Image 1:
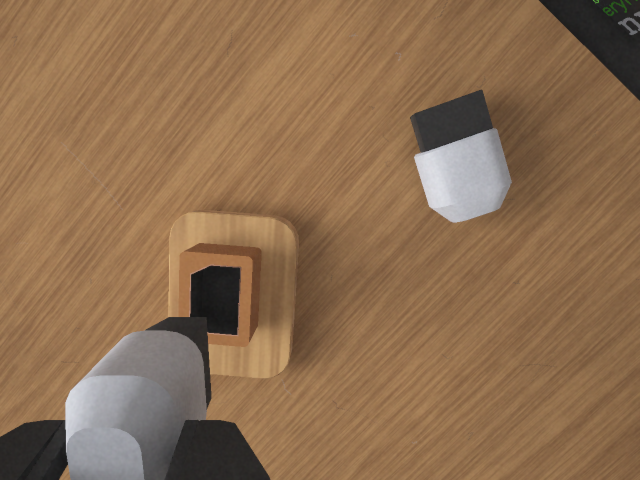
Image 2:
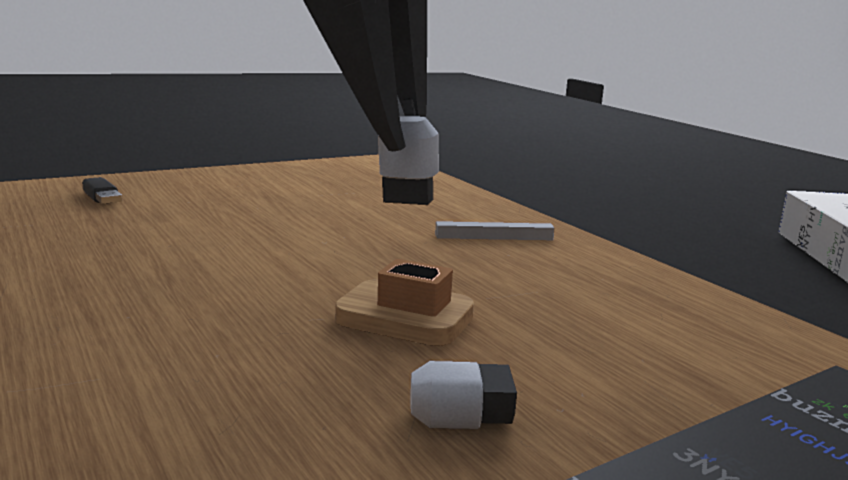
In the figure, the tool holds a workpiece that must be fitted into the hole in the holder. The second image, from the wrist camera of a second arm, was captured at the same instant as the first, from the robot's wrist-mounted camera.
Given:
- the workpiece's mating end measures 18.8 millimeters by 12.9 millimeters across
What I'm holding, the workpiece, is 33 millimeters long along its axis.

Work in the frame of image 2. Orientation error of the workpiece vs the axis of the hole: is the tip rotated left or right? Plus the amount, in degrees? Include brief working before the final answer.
Tip at (410, 199)
30 mm back along its center line: (407, 125)
If it were straight, that would be at (413, 125)
The difference has a component of 6.1 px left
At about 2.56 px/mm, that's 6.1 / 2.56 = 2.4 mm
Its tail end leans asin(2.4 / 30) = 5° that way, so its tip points right
Answer: Right, 5°
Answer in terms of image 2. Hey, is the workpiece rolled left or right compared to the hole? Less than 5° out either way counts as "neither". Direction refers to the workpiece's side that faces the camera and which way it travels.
neither
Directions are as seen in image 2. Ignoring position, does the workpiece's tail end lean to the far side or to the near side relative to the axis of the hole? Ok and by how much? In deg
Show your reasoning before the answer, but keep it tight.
If it were straight, the workpiece would be seen about 75° from end-on
It's seen about 74° from end-on
Its tail end leans 75 - 74 = 1° to the near side, so its tip points to the far side
Answer: Near side, 1°
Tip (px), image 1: (179, 357)
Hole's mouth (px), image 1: (214, 299)
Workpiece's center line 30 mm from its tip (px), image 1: (115, 458)
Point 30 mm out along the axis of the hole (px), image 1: (175, 341)
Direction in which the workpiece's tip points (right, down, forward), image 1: [0.00, -0.23, 0.97]
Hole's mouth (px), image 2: (416, 270)
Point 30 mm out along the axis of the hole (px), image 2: (419, 200)
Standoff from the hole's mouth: 30.3 mm
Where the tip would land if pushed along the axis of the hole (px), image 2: (407, 270)
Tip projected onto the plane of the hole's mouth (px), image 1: (217, 312)
